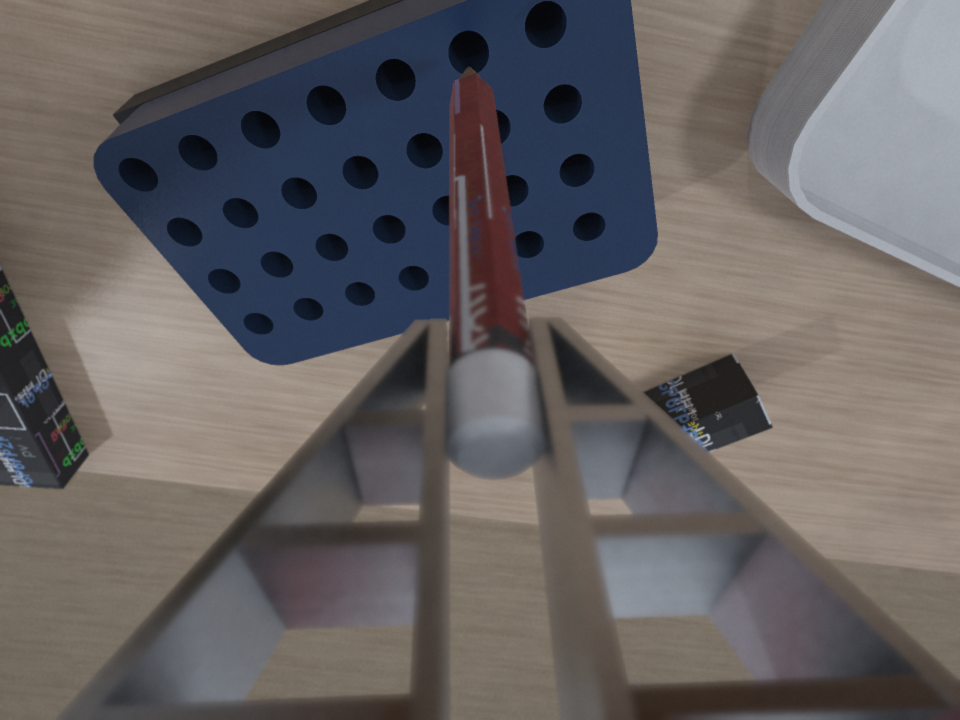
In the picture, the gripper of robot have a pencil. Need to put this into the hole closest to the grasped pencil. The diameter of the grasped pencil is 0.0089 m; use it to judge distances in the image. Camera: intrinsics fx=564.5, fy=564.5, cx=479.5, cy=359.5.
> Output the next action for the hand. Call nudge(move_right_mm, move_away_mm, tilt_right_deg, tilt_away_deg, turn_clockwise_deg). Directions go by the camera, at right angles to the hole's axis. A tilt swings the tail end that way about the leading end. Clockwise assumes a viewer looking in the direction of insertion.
nudge(0.1, -0.1, 0, 0, 0)
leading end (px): [469, 68]
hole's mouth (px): [468, 53]
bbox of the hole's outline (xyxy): [448, 30, 489, 75]
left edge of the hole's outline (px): [448, 55]
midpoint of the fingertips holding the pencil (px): [487, 353]
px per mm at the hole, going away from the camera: 4.8
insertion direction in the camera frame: [-0.04, -0.70, 0.71]
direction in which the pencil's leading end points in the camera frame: [-0.04, -0.70, 0.71]
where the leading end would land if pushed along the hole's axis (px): [468, 53]
